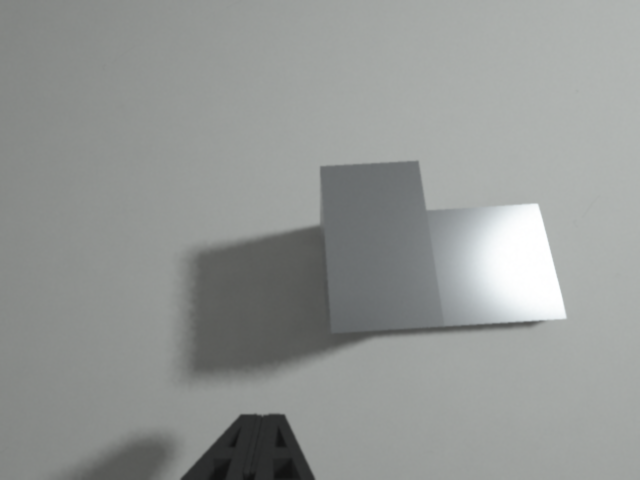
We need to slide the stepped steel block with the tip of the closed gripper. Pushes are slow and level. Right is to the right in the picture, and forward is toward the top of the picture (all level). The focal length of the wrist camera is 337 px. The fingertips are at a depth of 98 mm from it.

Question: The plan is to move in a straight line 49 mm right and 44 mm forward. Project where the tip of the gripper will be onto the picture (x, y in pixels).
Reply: (418, 275)

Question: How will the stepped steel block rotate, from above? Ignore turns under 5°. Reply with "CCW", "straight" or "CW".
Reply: straight

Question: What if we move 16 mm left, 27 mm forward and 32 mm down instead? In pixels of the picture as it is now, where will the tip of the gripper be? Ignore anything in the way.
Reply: (239, 331)

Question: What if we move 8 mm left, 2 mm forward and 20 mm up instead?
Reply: (214, 436)
